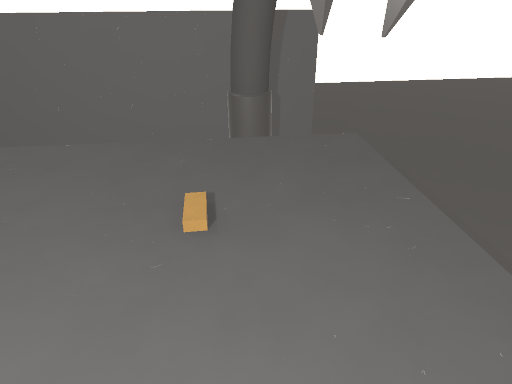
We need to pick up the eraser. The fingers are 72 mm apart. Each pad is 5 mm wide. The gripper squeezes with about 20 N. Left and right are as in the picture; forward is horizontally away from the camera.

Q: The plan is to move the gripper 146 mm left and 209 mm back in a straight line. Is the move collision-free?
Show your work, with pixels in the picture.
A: Path of the gripper's tip: (350, 35) to (202, 63)
Height above the table: 137 mm to 137 mm
Nothing is in the way.
Answer: Yes
